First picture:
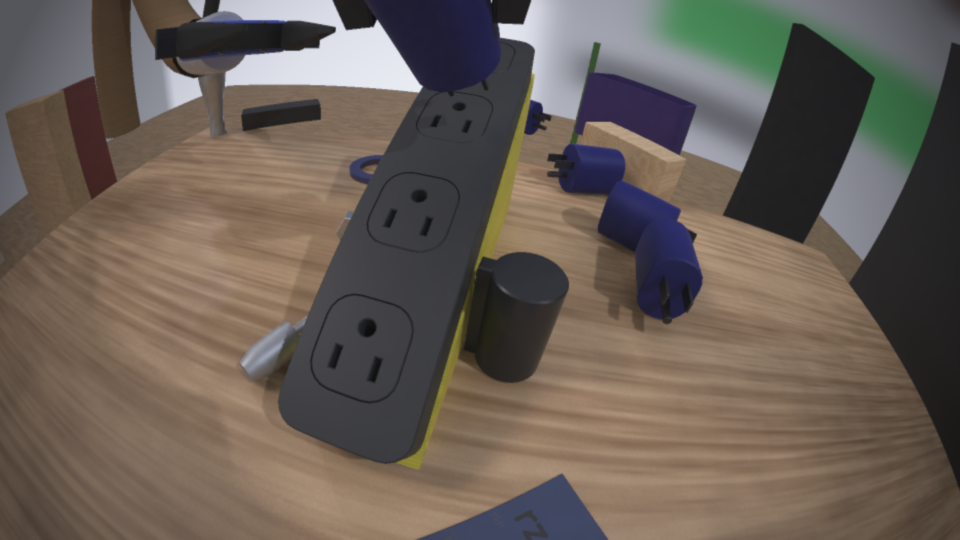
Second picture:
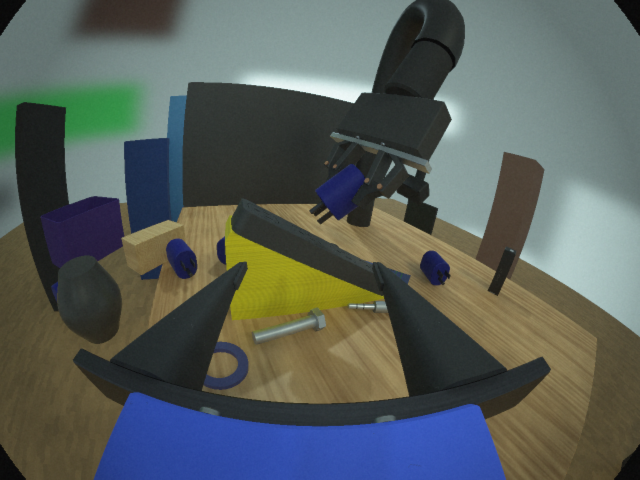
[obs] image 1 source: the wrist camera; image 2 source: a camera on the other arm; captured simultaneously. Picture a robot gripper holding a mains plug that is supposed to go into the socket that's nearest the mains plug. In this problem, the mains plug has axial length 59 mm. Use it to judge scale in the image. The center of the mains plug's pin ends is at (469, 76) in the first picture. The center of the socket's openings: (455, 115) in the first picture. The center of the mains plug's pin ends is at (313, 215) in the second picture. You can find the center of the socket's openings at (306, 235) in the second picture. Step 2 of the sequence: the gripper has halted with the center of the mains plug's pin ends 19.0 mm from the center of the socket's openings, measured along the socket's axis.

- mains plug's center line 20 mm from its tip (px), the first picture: (453, 41)
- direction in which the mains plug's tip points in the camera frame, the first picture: [0.23, 0.17, 0.96]
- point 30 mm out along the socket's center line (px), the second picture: (323, 208)
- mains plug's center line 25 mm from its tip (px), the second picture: (334, 200)
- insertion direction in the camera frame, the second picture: [-0.53, 0.83, 0.16]
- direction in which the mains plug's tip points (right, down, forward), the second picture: [-0.80, 0.59, 0.15]
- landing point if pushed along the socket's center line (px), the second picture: (303, 232)
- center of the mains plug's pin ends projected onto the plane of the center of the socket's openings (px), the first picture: (468, 113)
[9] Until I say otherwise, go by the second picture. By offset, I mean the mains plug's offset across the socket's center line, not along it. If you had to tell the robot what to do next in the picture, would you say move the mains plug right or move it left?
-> I'd say move it right.
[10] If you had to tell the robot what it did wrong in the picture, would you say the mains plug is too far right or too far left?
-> I'd say it's too far left.
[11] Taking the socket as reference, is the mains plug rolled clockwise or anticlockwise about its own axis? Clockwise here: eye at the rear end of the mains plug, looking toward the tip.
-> anticlockwise
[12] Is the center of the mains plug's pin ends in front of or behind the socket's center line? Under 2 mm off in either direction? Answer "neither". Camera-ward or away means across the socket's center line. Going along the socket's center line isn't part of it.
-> behind
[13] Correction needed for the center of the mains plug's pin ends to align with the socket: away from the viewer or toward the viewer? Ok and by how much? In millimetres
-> 4 mm toward
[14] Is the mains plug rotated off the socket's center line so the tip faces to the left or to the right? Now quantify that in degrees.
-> 21° left
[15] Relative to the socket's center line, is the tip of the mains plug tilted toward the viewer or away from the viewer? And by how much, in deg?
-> 1° away
